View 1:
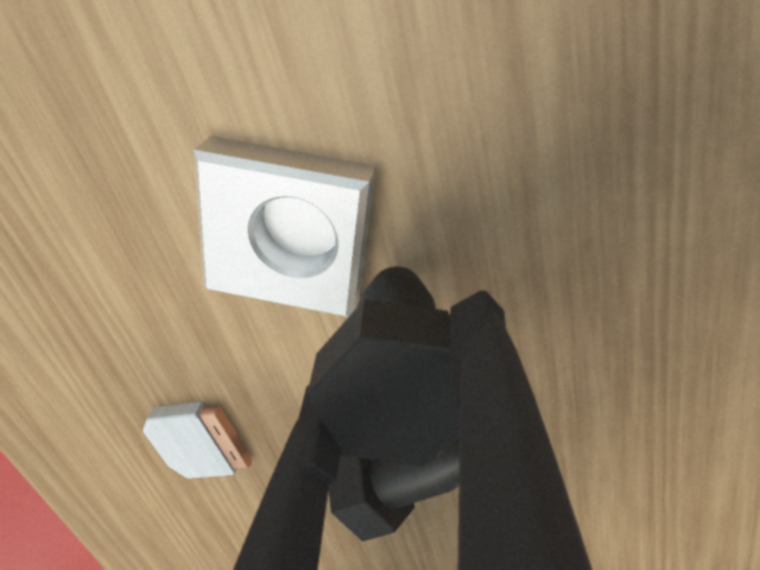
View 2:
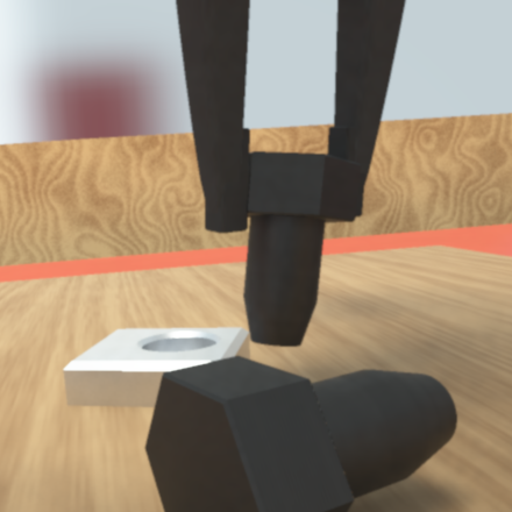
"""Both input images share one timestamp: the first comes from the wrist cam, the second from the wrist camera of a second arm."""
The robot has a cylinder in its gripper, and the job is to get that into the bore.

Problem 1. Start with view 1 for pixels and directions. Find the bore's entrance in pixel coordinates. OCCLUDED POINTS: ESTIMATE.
(292, 238)
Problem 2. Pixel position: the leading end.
(396, 288)
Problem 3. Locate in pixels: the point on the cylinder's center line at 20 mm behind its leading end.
(396, 329)
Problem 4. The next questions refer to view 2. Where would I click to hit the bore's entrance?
(178, 341)
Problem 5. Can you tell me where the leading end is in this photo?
(275, 342)
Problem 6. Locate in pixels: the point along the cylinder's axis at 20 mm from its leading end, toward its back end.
(282, 267)
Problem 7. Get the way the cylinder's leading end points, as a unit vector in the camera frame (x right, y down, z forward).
[-0.07, 0.99, 0.16]
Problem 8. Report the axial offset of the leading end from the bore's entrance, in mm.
1.4
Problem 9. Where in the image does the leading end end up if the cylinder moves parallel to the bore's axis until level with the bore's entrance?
(275, 347)
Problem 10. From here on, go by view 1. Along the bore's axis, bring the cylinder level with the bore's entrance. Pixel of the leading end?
(397, 285)
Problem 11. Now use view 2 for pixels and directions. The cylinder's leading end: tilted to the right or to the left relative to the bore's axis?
Left
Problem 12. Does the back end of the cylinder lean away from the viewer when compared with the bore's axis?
Yes
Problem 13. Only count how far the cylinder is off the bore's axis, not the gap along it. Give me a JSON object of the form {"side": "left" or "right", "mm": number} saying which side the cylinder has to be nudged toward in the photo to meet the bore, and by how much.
{"side": "left", "mm": 27.0}
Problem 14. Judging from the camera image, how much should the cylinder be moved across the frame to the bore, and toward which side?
27.0 mm toward the left
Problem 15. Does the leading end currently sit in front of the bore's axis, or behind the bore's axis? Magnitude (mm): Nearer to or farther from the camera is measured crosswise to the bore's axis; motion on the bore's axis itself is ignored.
13.5 mm in front
